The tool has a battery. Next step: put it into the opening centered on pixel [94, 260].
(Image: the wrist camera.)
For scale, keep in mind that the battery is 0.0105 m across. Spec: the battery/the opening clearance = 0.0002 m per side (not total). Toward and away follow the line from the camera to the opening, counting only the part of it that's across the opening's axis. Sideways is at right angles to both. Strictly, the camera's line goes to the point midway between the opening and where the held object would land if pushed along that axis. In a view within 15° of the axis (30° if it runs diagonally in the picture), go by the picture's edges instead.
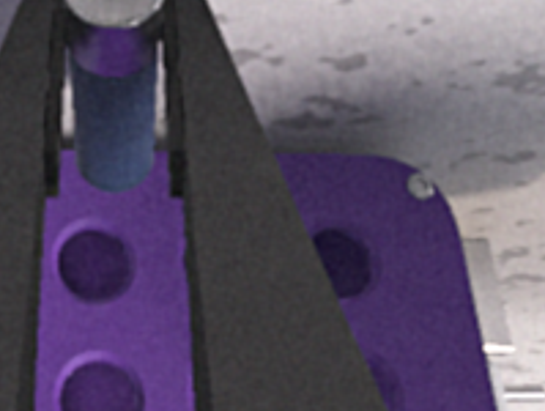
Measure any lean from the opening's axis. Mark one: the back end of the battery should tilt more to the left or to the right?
right

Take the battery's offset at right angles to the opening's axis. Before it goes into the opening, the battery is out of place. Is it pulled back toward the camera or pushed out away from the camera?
Pushed out

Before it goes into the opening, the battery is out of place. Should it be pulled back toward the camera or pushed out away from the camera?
Pulled back

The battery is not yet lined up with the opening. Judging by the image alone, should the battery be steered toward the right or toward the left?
Toward the right

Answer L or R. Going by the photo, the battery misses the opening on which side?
L

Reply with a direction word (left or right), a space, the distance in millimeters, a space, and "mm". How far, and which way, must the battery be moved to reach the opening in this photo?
right 3.2 mm
